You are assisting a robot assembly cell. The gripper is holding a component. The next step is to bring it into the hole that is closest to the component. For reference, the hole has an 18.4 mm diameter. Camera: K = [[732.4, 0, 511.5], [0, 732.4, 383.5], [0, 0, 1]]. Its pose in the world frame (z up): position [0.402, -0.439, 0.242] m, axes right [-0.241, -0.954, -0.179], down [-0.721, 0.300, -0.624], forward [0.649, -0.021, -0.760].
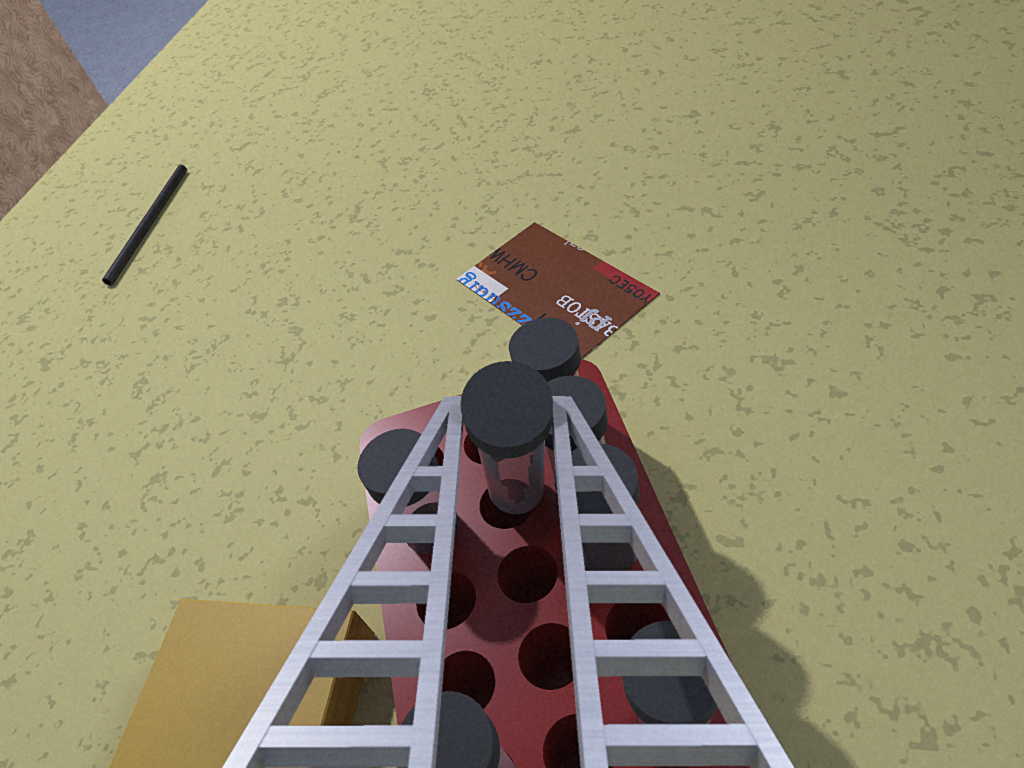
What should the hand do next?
Tilt the component's upper end 3° left and 17° away from the camera, pivoting on its tip. Move the component 4.4 mm left and 1.7 mm towards the camera. Then guide it straight in.

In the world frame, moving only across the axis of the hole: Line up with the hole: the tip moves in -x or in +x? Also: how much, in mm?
-x, 1.9 mm

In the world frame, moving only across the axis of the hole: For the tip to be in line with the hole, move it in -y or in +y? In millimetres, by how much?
+y, 4.4 mm

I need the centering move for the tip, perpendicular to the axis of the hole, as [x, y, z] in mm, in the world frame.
[-1.9, 4.4, 0.0]

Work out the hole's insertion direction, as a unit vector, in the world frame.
[0.00, 0.00, -1.00]

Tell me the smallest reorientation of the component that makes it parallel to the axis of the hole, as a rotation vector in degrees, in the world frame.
[-4, 17, 0]
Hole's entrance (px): (507, 503)
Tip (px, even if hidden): (516, 487)
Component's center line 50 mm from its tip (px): (510, 434)
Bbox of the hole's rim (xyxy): [479, 478, 535, 528]
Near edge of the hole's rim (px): (515, 527)
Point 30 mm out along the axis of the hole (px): (488, 451)
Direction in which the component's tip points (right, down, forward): [0.04, 0.40, 0.92]
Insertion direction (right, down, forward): [0.18, 0.62, 0.76]
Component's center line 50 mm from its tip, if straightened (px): (483, 390)
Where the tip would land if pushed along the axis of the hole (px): (518, 494)
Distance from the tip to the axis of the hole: 4.7 mm
